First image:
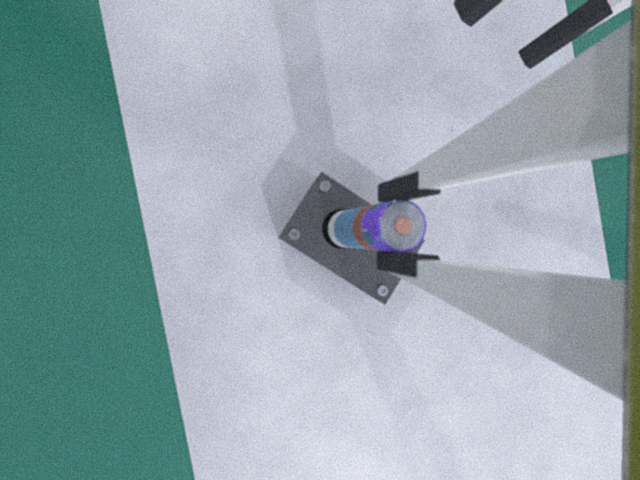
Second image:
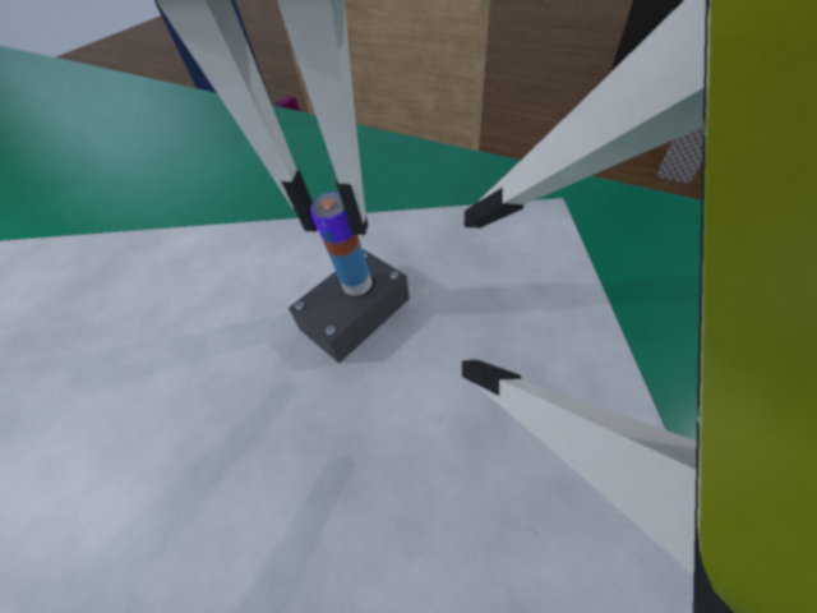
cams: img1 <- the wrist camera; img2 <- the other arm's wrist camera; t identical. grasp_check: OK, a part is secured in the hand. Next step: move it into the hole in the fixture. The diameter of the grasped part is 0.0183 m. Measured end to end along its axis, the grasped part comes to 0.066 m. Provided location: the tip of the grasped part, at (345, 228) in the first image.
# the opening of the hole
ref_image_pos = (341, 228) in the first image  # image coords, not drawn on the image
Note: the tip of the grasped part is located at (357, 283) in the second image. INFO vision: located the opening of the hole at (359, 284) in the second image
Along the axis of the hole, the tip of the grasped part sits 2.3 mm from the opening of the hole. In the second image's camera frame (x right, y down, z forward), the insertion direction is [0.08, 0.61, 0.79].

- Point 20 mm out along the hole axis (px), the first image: (349, 227)
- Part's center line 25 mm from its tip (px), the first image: (362, 228)
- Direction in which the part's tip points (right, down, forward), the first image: [-0.24, -0.01, 0.97]
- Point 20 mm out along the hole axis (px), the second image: (352, 261)
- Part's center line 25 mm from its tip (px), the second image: (348, 258)
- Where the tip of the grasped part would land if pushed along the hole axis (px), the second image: (358, 286)
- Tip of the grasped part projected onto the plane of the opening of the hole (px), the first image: (344, 228)

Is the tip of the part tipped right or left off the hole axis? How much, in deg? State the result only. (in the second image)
3° right

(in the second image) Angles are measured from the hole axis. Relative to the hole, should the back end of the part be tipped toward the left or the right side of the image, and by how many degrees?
Toward the right side, 3 degrees

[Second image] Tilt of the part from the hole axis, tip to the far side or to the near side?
Far side

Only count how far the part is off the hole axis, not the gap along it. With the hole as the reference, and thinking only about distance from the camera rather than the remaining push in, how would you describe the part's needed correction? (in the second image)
Further from the camera

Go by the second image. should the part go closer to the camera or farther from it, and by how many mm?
farther from the camera, 1.5 mm

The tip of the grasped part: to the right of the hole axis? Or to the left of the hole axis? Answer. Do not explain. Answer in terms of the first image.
Right

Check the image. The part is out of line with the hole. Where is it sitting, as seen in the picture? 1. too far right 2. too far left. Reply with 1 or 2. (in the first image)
1
